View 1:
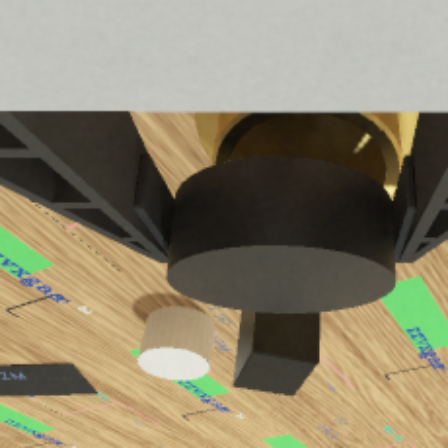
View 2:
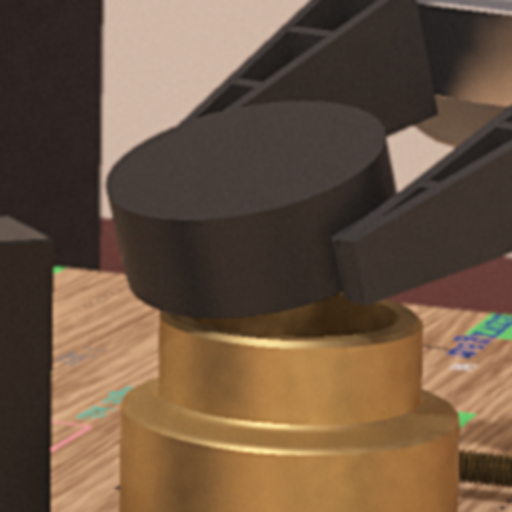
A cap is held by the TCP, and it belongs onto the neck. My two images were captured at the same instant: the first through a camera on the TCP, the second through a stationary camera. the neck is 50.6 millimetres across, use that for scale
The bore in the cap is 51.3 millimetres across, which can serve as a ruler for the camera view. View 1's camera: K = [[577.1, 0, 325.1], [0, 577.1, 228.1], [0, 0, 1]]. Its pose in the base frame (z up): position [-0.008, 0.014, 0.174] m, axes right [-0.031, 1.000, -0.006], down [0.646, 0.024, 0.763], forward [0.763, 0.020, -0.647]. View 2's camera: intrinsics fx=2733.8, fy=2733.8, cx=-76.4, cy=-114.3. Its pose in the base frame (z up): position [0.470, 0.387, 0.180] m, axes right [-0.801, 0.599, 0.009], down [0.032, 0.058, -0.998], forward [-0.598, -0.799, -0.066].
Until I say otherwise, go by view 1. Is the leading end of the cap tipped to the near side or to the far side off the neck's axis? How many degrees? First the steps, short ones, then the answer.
Leading end at (285, 208)
20 mm back along its center line: (282, 284)
If it were straight, that would be at (280, 272)
The difference has a component of 14.8 px to the far side
At about 2.44 px/mm, that's 14.8 / 2.44 = 6.1 mm
Its tail end leans asin(6.1 / 20) = 18° that way, so its leading end points to the near side
So: Near side, 18°
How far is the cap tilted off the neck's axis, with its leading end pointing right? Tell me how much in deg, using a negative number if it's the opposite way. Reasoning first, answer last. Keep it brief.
Leading end at (285, 208)
20 mm back along its center line: (282, 284)
If it were straight, that would be at (280, 272)
The difference has a component of 2.2 px right
At about 4.22 px/mm, that's 2.2 / 4.22 = 0.5 mm
Its tail end leans asin(0.5 / 20) = 1° that way, so its leading end points left
So: -1
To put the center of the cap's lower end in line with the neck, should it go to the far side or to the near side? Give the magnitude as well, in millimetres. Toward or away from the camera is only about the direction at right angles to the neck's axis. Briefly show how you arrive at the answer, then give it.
View 1: leading end at (285, 208), neck at (307, 175)
View 2: leading end at (265, 254), neck at (290, 312)
Let g be the gap along the axis, d the offset away from view 1's camera, and s the offset to the right in view 1
s ≈ -5.5 mm
In view 1 it looks 8.8 mm out along the axis: 0.7 g + 0.71 d + 0.02 s = 8.8
In view 2 it looks 11.0 mm out along the axis: 0.98 g - 0.14 d - 0.16 s = 11.0
Solving: g = 10.6 mm, d = 2.1 mm
So: Near side, 2.1 mm
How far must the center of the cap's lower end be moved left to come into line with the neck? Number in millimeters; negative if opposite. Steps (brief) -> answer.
Leading end at (285, 208), neck at (307, 175)
Gap along the axis ≈ 10.7 mm
Pushed straight on, it lands at (287, 179)
Its miss has a component of 20.6 px left
Scale that way ≈ 3.76 px/mm
Offset = 20.6 / 3.76 = 5.5 mm
So: -5.5
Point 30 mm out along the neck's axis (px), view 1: (304, 266)
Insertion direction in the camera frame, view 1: [0.01, -0.76, 0.65]
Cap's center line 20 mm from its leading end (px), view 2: (244, 159)
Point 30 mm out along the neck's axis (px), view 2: (293, 158)
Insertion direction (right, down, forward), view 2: [-0.01, 1.00, 0.07]
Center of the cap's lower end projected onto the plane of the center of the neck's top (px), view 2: (264, 308)
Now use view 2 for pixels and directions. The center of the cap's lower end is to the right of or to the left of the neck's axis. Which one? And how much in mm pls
Left, 5.1 mm
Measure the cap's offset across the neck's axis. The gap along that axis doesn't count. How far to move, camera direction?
2.8 mm toward the camera.
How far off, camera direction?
2.8 mm too far from the camera.
